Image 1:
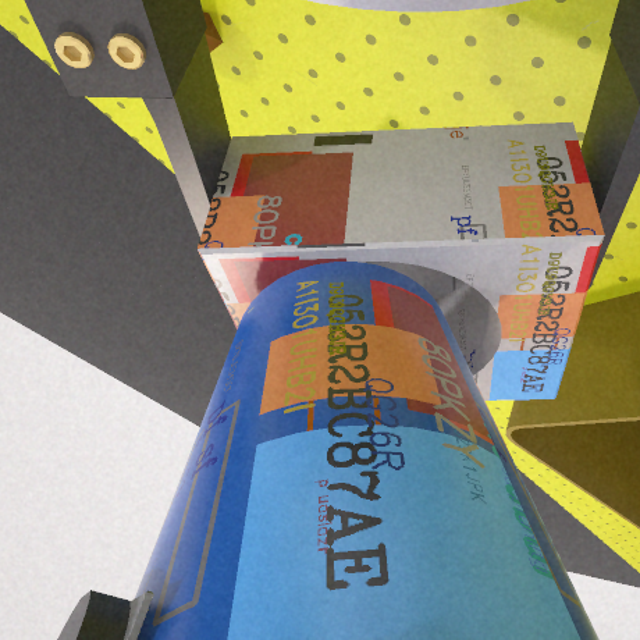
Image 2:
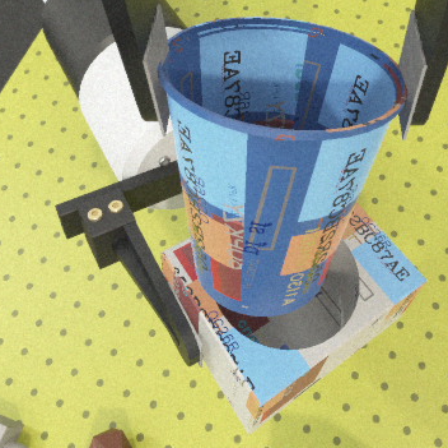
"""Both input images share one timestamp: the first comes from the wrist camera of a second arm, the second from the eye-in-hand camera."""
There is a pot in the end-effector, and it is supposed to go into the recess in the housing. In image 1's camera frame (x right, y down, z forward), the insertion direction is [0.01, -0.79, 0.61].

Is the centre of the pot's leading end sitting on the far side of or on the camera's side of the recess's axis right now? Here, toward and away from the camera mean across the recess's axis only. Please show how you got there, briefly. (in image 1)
Image 1: tip at [344, 347], recess at [383, 340]
Image 2: tip at [260, 262], recess at [286, 273]
Let g be the gap along the axis, d the offset away from image 1's camera, and s the offset to the right in image 1
s ≈ -8.2 mm
In image 1 it looks 1.9 mm out along the axis: 0.83 g + 0.56 d + 0.02 s = 1.9
In image 2 it looks 0.9 mm out along the axis: 0.47 g - 0.64 d + 0.61 s = 0.9
Solving: g = 5.8 mm, d = -4.9 mm
=> camera's side
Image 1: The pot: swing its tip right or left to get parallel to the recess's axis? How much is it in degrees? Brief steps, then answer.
Tip at [344, 347]
50 mm back along its center line: [355, 586]
If it were straight, that would be at [321, 615]
The difference has a component of 33.4 px right
At about 6.73 px/mm, that's 33.4 / 6.73 = 5.0 mm
Its tail end leans asin(5.0 / 50) = 6° that way, so its tip points left
=> right, 6 deg
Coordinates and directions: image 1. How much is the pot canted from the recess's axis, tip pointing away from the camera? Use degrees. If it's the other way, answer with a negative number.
14
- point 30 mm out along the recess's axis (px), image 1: [378, 470]
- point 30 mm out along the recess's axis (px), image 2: [300, 228]
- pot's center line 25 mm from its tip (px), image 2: [267, 206]
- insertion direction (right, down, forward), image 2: [-0.16, 0.65, 0.75]
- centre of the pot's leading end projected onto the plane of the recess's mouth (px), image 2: [259, 271]
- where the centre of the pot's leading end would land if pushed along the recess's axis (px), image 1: [346, 325]
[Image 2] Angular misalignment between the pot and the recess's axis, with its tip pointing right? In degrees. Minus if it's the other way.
5
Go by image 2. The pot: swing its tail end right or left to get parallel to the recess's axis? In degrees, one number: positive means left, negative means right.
-5
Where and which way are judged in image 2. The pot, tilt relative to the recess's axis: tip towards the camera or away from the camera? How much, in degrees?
towards, 14 deg
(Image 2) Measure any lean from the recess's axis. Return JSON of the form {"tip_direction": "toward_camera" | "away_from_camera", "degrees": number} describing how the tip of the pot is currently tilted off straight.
{"tip_direction": "toward_camera", "degrees": 14}
